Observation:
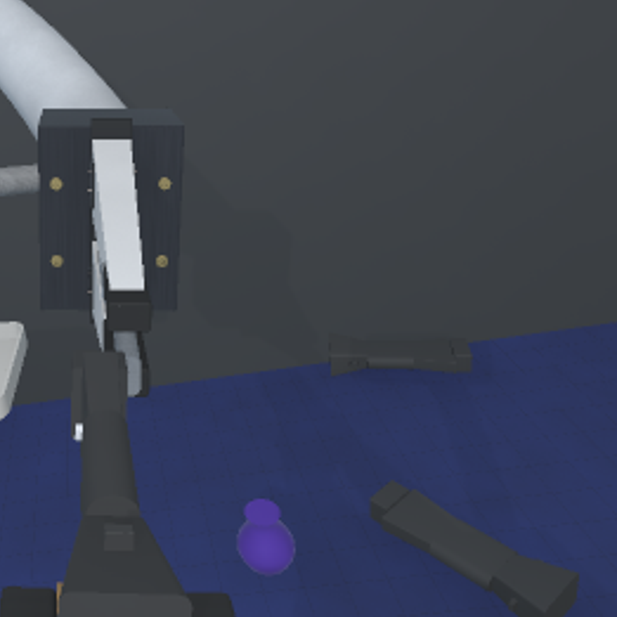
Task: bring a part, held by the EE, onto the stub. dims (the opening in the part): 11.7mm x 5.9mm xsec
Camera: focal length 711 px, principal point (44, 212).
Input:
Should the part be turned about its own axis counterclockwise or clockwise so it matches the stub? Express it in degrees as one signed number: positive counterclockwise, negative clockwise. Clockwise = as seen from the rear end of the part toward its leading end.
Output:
1.2
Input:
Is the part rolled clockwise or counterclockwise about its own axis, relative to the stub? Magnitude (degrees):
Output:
clockwise, 1.2°
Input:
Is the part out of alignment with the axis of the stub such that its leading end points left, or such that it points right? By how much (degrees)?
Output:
left, 0.8°
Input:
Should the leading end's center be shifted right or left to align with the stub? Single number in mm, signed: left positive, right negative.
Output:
-8.3
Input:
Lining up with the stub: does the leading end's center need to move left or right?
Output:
right
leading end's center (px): (97, 384)
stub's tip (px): (130, 376)
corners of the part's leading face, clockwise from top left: (71, 349), (125, 350), (122, 418), (70, 417)
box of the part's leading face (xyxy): [70, 349, 125, 418]
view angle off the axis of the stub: 30.0°
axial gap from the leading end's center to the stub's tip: 2.1 mm
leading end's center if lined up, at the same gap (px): (130, 381)
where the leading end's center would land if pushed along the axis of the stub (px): (97, 380)
